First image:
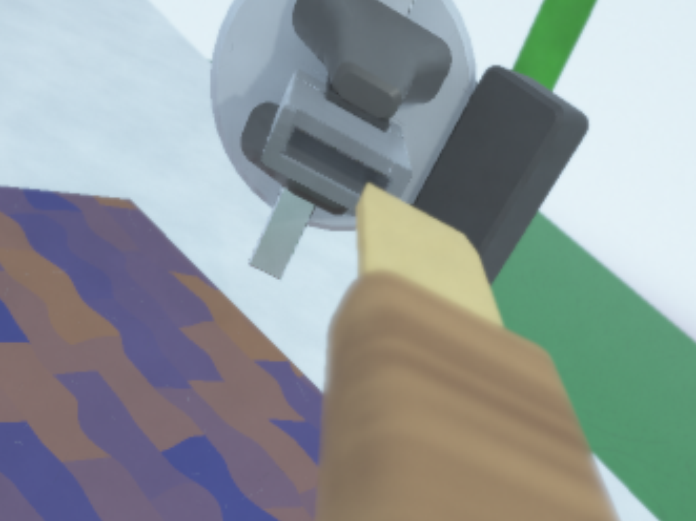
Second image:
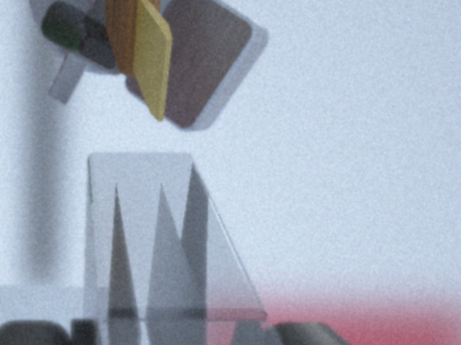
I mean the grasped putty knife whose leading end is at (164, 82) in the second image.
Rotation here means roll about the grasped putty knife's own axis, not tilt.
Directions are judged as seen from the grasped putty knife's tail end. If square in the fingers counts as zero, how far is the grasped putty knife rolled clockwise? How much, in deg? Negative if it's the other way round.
28
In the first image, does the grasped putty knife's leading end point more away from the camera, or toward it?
Away
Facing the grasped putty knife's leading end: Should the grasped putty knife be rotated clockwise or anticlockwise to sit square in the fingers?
Clockwise
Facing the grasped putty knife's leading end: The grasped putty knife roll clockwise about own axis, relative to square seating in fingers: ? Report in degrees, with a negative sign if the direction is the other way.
-28
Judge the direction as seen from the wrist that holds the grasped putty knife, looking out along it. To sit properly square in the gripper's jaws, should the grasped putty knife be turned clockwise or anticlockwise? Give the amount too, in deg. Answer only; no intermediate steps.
28 degrees anticlockwise
